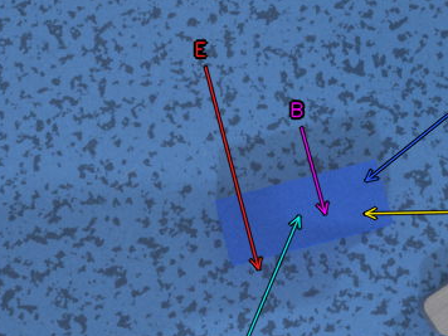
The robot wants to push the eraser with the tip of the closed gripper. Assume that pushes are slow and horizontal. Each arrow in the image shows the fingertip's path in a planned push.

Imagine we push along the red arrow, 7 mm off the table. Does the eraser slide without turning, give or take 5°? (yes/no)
no
